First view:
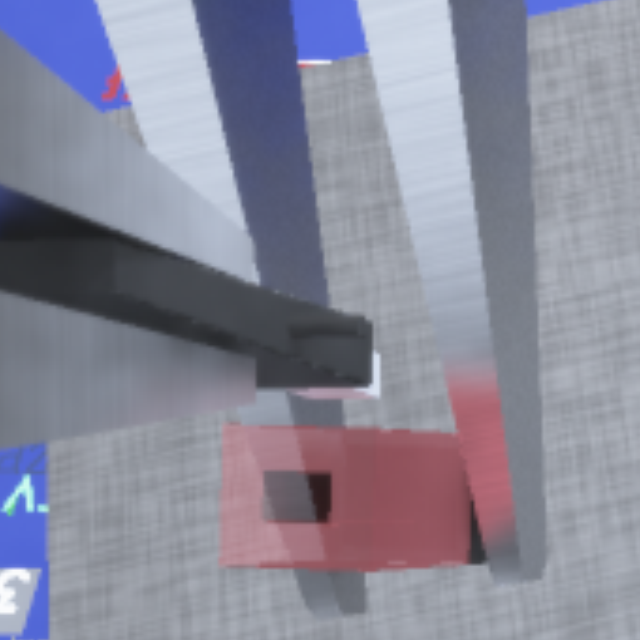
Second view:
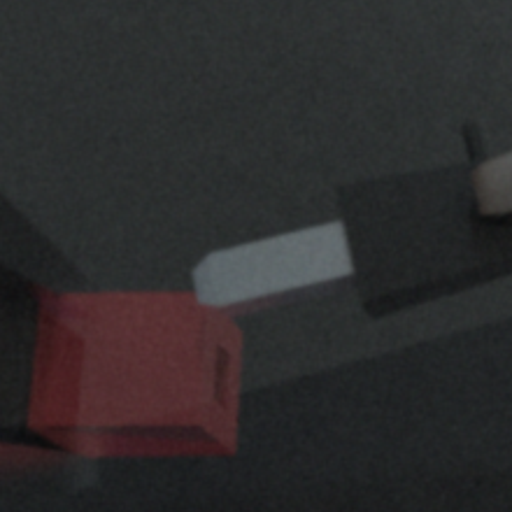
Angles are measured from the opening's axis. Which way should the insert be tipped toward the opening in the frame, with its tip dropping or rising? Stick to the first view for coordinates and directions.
rising
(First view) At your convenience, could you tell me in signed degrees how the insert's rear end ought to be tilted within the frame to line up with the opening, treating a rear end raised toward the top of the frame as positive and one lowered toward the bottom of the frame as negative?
-4°
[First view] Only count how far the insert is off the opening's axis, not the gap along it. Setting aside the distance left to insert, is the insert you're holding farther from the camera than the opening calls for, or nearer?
Nearer
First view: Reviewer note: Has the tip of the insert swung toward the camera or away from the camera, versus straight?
The tip has swung 13° away from the camera.
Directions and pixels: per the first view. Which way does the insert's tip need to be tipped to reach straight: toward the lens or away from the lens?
Toward the lens, by 13°.
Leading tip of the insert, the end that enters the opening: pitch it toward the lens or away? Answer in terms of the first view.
Toward the lens
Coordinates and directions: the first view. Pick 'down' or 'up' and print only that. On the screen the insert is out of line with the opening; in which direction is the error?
up
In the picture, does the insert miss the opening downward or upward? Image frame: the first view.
It misses upward in the picture.
